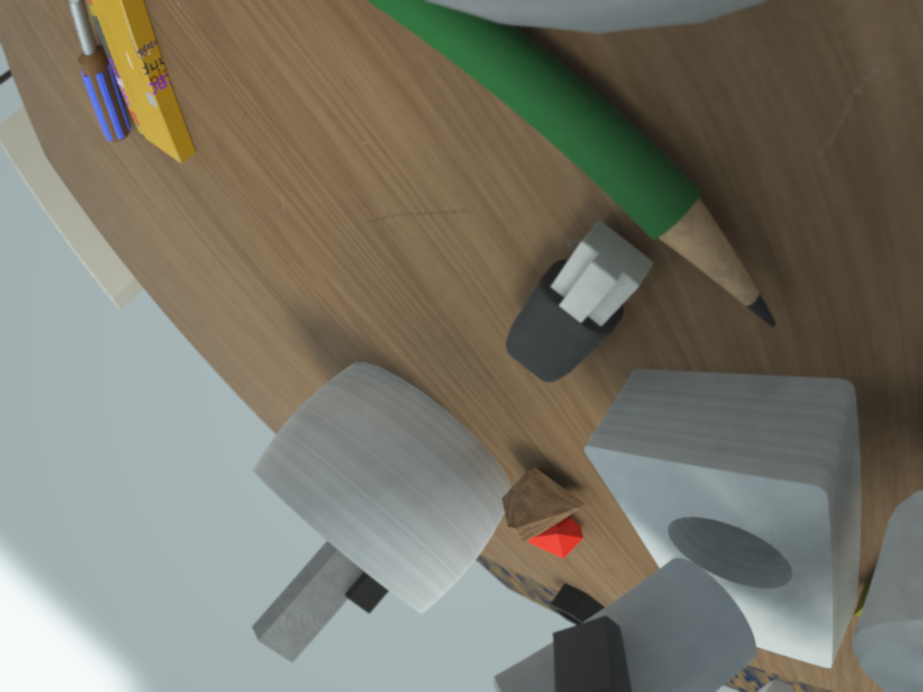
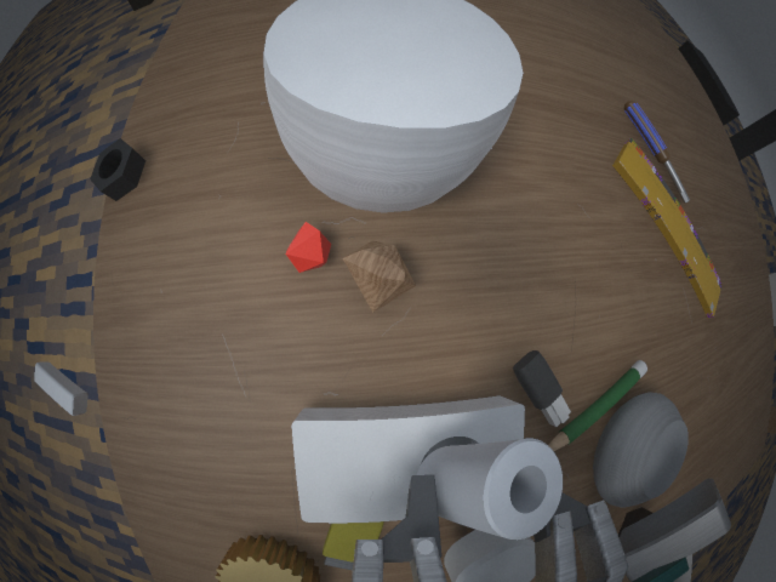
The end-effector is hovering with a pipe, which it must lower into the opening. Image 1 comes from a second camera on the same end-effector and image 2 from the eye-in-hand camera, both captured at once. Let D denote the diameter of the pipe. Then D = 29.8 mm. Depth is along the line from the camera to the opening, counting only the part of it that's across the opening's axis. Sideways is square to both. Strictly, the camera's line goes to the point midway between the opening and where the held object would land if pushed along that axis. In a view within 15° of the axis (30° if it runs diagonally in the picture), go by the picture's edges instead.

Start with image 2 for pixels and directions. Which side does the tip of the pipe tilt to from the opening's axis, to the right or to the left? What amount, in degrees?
21 deg left
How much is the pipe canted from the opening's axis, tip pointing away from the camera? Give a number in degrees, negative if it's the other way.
+10
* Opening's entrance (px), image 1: (728, 555)
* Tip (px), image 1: (709, 611)
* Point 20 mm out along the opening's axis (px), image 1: (685, 637)
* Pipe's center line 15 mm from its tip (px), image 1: (655, 654)
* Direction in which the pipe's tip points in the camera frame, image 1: [0.87, -0.45, 0.21]
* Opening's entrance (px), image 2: (454, 468)
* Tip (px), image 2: (450, 481)
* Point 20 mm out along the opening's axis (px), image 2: (469, 488)
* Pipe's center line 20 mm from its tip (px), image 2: (478, 485)
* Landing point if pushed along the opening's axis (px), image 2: (442, 470)
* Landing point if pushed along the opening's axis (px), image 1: (732, 565)
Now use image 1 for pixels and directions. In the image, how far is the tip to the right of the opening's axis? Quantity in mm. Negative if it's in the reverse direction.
+1.9
